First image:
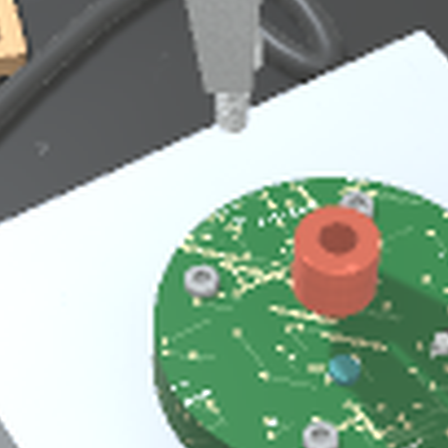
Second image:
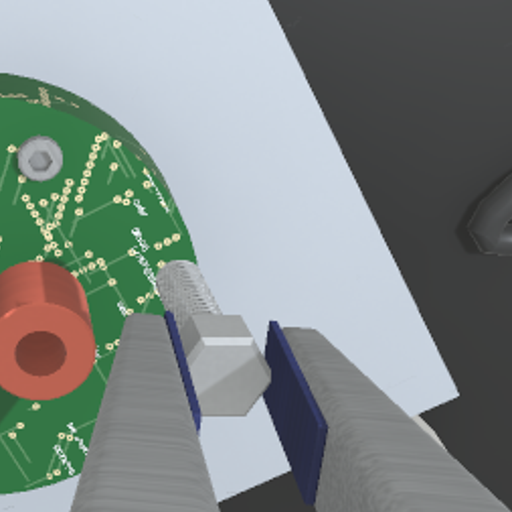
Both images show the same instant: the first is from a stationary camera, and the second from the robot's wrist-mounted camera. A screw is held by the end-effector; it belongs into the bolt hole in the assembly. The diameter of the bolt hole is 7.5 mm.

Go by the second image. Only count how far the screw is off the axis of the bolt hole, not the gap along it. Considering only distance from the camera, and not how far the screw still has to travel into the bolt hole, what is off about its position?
It is too close to the camera
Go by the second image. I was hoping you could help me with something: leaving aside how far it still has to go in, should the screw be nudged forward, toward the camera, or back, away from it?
back
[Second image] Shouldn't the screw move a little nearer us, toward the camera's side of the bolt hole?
No
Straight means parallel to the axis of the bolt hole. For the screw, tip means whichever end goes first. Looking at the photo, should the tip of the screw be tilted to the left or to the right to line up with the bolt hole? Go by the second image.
To the right.
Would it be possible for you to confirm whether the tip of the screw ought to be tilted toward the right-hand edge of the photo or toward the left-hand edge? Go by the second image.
It ought to be tilted toward the right-hand edge.
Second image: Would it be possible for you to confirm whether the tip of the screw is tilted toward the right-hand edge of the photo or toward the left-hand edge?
It is tilted toward the left-hand edge.
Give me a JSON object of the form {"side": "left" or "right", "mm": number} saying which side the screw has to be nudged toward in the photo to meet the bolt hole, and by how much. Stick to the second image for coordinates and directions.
{"side": "left", "mm": 20.2}
